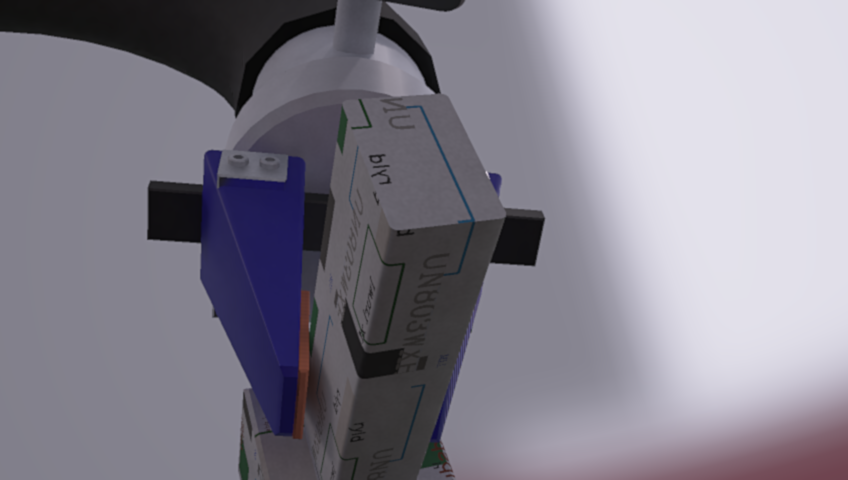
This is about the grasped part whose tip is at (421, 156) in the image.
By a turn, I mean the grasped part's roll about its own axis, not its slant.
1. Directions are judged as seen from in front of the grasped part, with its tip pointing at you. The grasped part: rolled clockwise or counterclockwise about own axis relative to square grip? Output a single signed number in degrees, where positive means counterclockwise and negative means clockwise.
15
